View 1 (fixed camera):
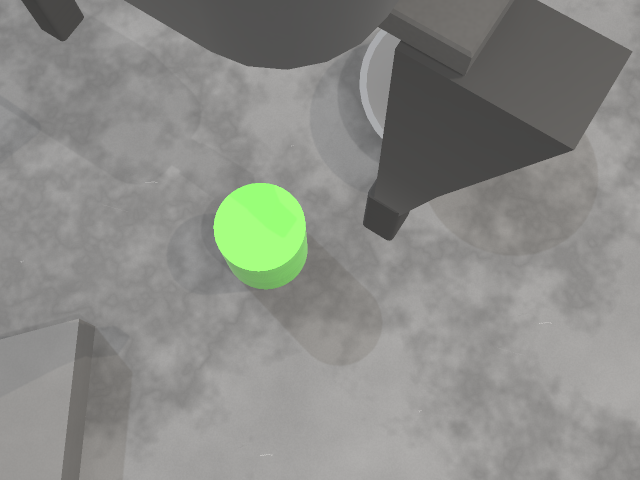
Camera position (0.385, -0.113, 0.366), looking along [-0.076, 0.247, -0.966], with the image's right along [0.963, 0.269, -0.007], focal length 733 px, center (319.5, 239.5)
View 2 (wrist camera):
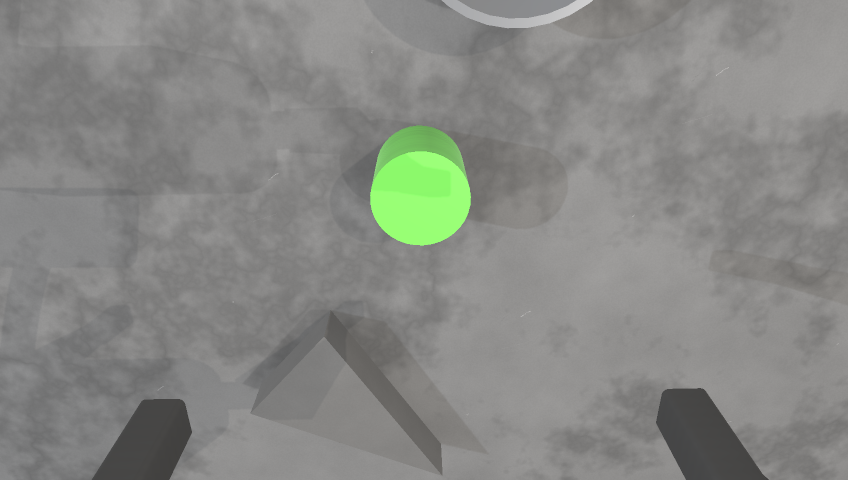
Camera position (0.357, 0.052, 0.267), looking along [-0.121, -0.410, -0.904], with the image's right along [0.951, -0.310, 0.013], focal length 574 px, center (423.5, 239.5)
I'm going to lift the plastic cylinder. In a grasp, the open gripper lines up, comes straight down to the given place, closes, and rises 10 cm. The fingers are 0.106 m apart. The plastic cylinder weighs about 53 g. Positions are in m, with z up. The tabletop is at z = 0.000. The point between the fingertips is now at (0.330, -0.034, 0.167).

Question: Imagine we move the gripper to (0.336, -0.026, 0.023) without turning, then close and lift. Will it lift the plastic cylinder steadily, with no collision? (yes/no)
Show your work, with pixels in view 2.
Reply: Open fingertips: (307, 171) and (545, 167)
Their height above the table: 0.023 m
Way in: clear.
The fingers overlap it by 0.019 m from their tips.
Width at the pads: 0.041 m
Once gripped, the pads press on it about 10° from head-on.
Weight: about 53 g
Center of mass: (420, 183), 0.007 m horizontally from the middle of where it's gripped
The pads can hold that.
Answer: yes

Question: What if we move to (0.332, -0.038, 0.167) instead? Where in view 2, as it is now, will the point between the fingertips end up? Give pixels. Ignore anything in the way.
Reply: (435, 422)

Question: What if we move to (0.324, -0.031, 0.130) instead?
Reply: (396, 318)

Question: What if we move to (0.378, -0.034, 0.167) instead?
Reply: (631, 357)
